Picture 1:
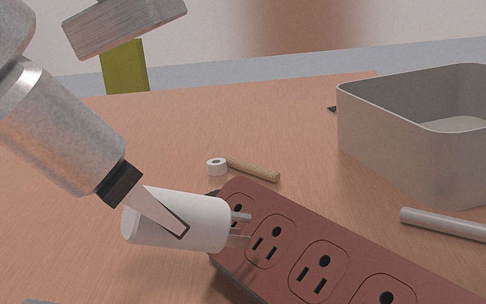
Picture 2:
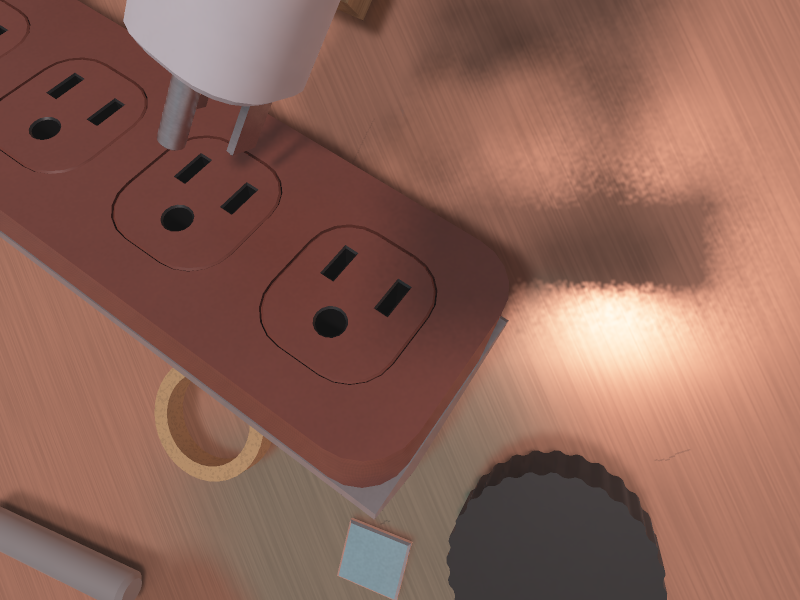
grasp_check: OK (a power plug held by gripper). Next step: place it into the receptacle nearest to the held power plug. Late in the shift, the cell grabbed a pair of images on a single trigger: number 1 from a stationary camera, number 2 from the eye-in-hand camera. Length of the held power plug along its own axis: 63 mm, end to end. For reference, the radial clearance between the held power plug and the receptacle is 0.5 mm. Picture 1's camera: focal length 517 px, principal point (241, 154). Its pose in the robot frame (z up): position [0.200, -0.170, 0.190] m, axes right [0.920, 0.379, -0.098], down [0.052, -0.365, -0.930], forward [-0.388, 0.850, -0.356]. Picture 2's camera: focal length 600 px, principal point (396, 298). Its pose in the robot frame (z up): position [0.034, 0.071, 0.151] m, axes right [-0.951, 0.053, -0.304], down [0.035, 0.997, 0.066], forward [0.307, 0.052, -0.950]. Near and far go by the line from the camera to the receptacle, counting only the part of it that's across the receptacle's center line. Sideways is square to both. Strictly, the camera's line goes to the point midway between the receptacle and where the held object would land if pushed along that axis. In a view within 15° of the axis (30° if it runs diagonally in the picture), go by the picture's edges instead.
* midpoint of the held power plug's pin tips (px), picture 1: (247, 229)
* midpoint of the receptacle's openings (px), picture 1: (269, 240)
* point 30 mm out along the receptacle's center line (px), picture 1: (236, 212)
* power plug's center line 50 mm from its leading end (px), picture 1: (155, 216)
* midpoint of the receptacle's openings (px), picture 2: (198, 199)
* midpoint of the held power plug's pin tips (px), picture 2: (195, 135)
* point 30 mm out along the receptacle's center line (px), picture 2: (153, 82)
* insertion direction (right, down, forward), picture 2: [-0.06, 0.47, 0.88]
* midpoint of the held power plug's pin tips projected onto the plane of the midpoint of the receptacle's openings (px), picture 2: (214, 192)
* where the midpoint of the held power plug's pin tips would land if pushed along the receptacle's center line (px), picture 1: (264, 244)

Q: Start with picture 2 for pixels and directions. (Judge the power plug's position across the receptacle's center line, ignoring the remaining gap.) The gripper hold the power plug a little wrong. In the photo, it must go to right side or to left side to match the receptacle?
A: Left side

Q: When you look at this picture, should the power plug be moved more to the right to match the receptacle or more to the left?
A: left

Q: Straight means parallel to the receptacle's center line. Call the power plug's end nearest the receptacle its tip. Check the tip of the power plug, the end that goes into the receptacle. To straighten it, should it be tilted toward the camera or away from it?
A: Away from it

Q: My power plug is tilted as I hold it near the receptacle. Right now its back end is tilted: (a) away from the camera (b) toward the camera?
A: a

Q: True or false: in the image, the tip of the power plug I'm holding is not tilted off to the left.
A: False

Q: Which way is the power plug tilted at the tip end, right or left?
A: Left

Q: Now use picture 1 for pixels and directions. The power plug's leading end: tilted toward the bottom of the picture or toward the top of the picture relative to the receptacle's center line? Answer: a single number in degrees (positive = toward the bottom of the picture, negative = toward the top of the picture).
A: -28

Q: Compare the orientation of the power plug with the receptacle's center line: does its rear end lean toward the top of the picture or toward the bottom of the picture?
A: down
